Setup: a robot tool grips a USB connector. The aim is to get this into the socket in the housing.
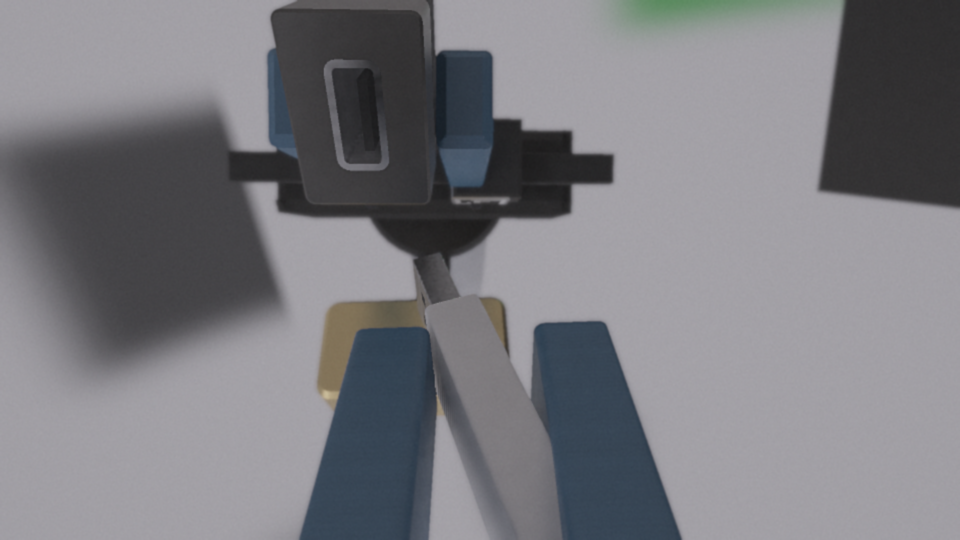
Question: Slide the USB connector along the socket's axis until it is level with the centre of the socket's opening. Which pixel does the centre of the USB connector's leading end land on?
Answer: x=429, y=275

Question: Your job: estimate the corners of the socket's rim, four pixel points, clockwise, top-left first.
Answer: x=330, y=67, x=372, y=68, x=382, y=163, x=344, y=163

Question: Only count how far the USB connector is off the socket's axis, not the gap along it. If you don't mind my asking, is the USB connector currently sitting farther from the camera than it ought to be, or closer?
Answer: farther

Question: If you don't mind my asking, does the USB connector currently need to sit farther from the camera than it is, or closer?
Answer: closer

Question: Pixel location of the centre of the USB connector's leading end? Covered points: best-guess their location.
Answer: x=428, y=282

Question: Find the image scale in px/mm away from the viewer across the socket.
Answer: 7.2

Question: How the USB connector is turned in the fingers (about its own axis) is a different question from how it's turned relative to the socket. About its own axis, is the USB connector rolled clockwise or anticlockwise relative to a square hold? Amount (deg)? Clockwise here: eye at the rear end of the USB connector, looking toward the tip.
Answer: Clockwise, 2 degrees

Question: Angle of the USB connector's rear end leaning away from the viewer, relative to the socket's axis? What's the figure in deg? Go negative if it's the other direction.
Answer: 4

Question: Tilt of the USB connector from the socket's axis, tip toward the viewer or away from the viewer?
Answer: Toward

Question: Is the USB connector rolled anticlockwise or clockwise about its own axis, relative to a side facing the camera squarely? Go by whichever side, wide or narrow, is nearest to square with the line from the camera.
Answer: Clockwise

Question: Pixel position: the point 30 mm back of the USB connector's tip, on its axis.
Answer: x=500, y=451

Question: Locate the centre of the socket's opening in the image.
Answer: x=358, y=118

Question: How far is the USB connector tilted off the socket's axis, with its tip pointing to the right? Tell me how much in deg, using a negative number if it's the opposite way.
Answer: -22

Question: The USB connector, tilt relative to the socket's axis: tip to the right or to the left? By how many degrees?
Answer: Left, 22 degrees

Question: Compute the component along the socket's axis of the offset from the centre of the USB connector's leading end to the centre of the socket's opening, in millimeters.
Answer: 1.8 mm

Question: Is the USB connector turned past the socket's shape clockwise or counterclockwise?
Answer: counterclockwise

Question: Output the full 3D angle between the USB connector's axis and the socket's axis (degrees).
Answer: 22 degrees
